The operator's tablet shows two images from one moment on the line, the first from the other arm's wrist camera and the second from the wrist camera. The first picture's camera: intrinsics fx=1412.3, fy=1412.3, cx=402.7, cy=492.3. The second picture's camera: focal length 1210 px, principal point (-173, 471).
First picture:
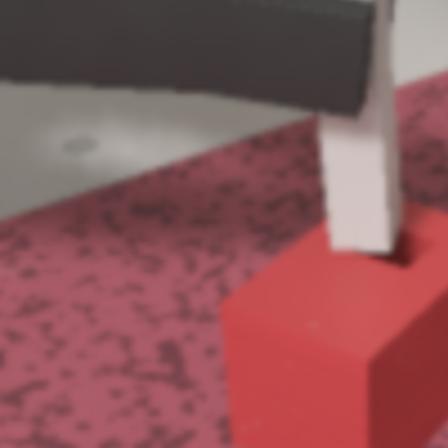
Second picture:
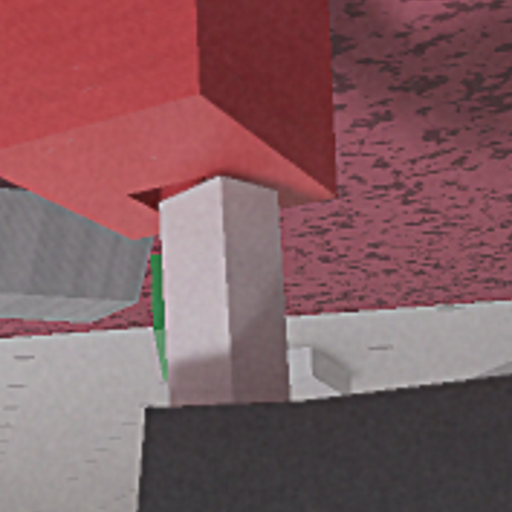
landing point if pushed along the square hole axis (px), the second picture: (217, 184)
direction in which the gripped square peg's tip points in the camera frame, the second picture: [0.00, -0.99, 0.15]
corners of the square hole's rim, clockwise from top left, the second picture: (125, 194), (204, 176), (237, 197), (161, 213)
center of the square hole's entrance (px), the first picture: (396, 247)

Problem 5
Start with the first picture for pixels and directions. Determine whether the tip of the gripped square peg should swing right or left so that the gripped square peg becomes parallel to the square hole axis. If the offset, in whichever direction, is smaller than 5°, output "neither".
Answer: neither

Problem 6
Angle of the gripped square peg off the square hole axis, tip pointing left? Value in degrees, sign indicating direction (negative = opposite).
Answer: -3
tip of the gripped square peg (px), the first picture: (367, 233)
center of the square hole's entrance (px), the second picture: (181, 196)

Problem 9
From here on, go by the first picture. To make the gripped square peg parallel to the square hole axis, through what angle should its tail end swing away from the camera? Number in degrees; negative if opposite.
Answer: 1
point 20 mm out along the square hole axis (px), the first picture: (396, 133)

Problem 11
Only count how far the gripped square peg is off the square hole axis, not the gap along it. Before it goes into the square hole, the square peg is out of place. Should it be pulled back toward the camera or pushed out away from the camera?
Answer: Pulled back

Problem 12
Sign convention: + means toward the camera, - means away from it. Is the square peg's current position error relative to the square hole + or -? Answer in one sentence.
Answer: The error is -.
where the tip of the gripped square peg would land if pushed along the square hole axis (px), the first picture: (367, 241)
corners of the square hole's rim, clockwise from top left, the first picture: (354, 252), (387, 225), (438, 242), (405, 270)

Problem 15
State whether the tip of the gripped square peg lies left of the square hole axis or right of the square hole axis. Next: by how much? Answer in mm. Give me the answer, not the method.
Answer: left, 5 mm

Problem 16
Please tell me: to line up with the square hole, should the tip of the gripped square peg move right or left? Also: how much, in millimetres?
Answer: right, 5 mm
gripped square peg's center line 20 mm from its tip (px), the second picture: (227, 362)

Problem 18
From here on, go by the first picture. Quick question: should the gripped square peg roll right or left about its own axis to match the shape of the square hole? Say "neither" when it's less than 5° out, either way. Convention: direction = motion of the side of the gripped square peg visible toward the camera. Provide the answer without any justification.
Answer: left
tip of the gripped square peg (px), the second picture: (217, 197)
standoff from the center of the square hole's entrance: 1 mm

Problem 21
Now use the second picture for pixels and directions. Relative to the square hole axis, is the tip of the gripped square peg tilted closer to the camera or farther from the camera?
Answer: farther

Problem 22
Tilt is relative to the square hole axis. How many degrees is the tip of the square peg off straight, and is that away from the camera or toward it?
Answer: 3°, away from the camera
